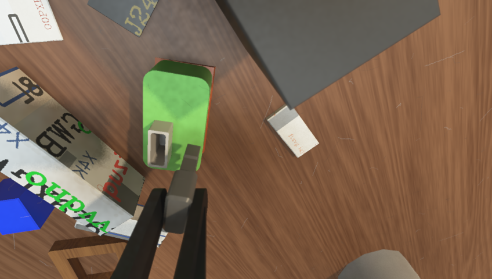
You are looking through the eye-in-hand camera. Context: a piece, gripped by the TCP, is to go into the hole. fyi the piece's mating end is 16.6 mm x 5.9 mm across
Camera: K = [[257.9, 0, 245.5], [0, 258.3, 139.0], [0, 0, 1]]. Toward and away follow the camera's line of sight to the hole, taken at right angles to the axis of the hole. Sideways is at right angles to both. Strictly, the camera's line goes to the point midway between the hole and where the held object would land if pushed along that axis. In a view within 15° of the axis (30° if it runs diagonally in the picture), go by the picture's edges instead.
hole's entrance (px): (157, 150)
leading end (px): (191, 157)
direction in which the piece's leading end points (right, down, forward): [0.00, -0.58, 0.81]
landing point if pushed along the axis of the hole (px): (193, 152)

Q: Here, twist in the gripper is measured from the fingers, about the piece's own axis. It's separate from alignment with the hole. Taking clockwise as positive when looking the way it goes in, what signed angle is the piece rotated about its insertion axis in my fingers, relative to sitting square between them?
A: 14°

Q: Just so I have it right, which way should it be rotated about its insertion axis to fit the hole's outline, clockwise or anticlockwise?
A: Anticlockwise

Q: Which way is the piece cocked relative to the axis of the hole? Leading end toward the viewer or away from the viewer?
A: toward

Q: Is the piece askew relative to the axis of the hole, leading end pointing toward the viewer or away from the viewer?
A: toward
